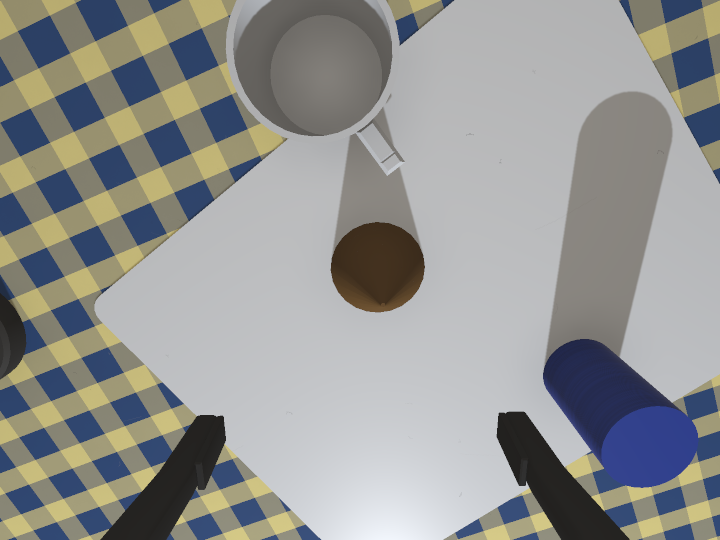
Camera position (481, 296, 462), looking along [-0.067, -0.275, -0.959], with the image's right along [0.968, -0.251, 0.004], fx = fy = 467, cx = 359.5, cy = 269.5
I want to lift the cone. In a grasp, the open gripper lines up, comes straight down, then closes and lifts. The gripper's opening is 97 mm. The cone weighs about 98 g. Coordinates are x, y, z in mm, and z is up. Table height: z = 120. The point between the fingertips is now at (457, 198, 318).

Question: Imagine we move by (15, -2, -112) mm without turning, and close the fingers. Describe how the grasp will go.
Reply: The fingers miss it, and close on air.

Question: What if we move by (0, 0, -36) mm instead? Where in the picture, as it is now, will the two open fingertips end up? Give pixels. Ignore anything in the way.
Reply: (248, 376) and (473, 373)

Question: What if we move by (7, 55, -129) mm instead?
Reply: (266, 214) and (430, 212)

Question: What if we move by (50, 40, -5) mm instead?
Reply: (331, 287) and (619, 284)

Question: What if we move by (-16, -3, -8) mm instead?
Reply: (193, 431) and (450, 428)

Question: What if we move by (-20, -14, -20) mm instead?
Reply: (203, 436) and (440, 433)

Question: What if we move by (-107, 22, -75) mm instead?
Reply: (53, 348) and (242, 345)

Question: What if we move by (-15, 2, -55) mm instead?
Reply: (224, 359) and (430, 357)

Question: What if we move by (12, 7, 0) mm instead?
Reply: (250, 402) and (526, 399)
